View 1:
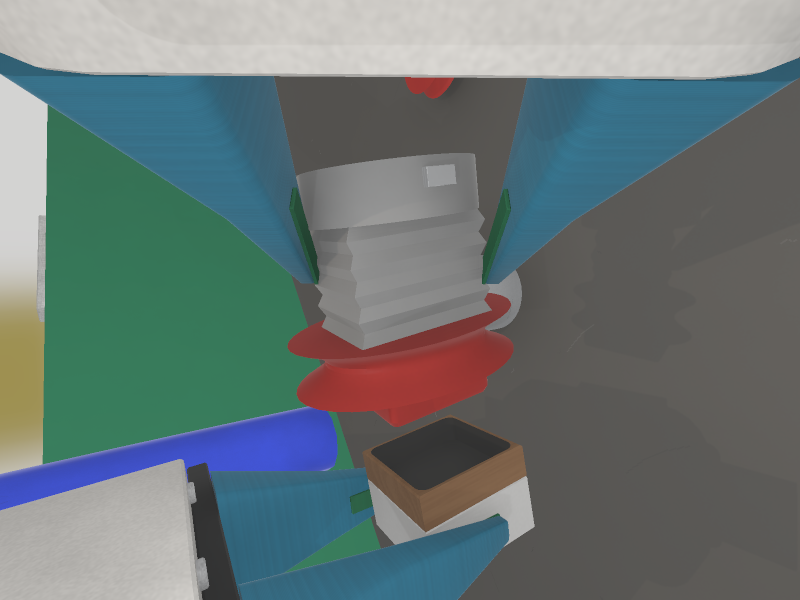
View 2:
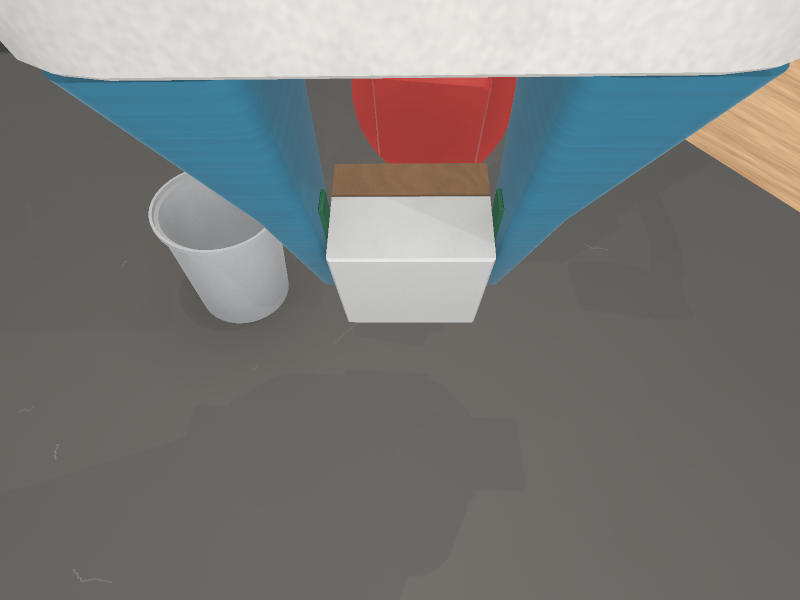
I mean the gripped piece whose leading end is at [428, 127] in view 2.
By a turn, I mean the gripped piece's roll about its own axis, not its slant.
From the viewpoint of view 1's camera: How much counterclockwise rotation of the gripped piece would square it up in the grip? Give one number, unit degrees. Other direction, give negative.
-31
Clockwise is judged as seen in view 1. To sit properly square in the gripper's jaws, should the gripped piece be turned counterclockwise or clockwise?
clockwise
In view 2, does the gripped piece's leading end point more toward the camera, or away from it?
toward
